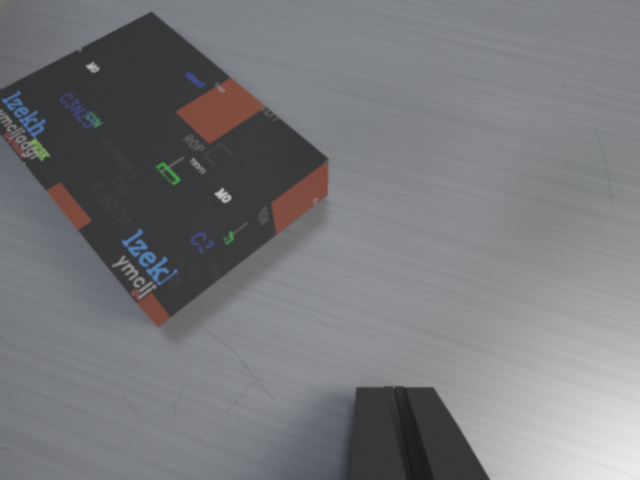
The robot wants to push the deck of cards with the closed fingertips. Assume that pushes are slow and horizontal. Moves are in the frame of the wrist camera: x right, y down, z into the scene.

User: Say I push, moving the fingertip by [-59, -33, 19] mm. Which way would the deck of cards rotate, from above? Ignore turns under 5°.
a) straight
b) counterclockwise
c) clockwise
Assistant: c
